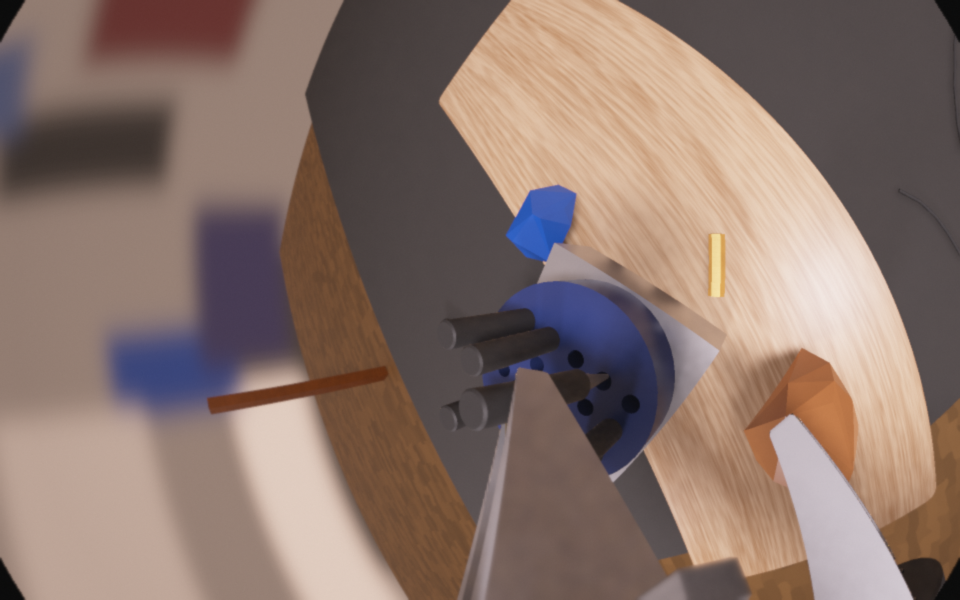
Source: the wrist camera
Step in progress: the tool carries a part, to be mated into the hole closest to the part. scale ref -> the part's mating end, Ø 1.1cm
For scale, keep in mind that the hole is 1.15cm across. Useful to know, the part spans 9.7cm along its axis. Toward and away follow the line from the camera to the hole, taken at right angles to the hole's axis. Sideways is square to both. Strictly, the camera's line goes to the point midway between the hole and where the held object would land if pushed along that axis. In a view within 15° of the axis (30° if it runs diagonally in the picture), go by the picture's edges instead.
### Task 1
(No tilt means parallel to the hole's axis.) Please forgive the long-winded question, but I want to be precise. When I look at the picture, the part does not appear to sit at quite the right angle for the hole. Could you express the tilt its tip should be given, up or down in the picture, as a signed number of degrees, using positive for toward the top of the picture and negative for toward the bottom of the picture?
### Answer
+8°

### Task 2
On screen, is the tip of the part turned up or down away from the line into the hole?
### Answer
down

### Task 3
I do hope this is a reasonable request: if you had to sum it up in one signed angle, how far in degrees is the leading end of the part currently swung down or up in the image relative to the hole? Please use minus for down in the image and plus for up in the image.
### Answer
-8°

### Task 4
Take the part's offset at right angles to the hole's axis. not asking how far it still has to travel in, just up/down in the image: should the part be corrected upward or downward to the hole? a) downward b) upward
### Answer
a

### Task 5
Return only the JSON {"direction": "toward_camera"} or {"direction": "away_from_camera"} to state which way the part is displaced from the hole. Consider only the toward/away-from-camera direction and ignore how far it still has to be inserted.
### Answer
{"direction": "toward_camera"}

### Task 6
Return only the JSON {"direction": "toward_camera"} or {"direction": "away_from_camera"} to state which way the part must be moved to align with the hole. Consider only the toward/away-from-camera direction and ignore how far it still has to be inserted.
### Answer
{"direction": "away_from_camera"}

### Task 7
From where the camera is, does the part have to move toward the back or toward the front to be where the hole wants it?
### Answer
back
